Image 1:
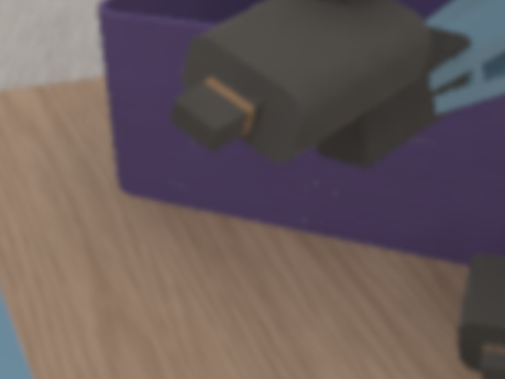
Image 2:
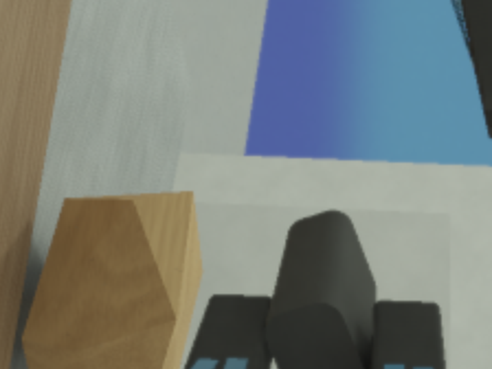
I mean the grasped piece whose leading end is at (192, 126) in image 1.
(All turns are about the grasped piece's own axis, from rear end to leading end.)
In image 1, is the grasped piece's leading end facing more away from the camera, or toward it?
Toward

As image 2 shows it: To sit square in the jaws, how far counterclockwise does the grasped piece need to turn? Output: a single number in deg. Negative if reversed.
-21

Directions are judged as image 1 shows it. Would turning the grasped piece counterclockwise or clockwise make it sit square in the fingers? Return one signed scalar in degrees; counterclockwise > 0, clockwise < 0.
21
